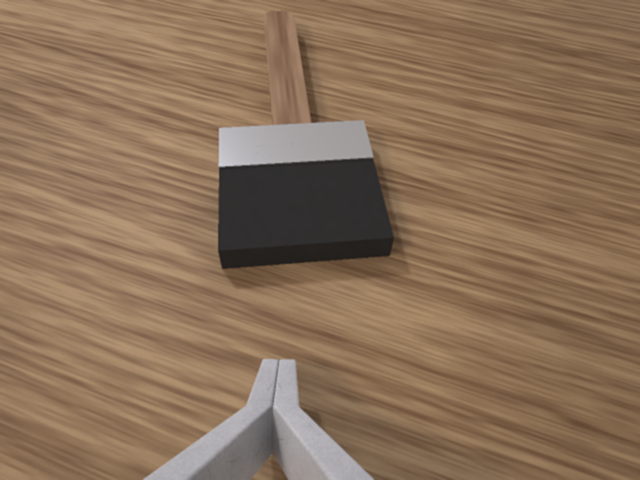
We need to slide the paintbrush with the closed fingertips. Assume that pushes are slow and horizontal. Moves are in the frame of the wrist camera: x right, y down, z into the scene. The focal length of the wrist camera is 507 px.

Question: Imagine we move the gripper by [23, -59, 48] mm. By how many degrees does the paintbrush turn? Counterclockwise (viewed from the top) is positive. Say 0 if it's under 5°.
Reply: 7

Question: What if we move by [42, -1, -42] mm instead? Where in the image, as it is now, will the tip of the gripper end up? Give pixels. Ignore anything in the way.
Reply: [438, 424]

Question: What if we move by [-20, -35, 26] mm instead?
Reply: [230, 270]
